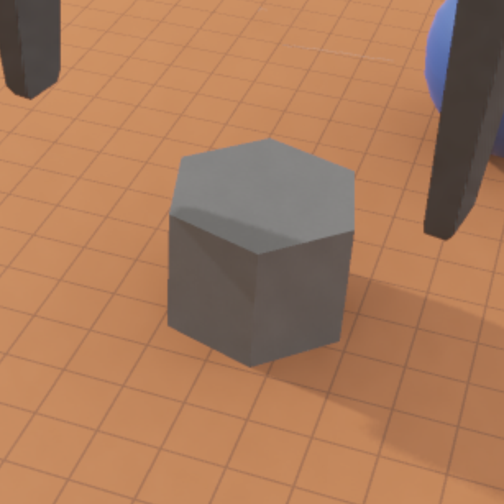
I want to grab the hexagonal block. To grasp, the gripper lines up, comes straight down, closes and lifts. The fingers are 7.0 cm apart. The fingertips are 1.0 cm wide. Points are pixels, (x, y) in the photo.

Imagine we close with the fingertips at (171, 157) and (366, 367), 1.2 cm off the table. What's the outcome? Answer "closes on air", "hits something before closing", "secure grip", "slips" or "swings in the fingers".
secure grip
